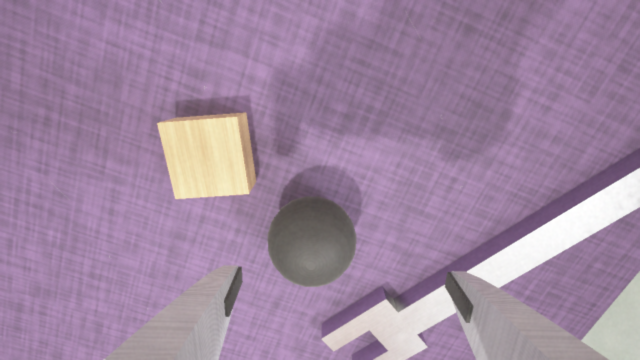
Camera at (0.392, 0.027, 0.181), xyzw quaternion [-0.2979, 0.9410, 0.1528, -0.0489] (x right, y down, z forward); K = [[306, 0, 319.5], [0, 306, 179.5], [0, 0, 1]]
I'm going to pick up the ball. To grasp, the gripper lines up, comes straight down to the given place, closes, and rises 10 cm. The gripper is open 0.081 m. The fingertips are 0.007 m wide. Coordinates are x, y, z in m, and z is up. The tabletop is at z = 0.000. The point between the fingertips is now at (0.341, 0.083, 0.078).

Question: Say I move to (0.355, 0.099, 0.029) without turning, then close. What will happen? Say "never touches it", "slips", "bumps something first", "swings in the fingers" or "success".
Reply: success

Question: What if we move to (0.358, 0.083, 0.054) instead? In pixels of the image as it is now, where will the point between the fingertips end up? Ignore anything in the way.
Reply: (310, 226)

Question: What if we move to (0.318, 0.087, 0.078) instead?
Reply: (382, 310)

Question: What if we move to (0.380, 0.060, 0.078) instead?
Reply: (295, 177)

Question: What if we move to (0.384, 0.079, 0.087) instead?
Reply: (251, 223)

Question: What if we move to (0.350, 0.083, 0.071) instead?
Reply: (325, 256)

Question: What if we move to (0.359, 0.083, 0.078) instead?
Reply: (307, 253)

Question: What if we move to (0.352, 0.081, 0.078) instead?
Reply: (325, 259)
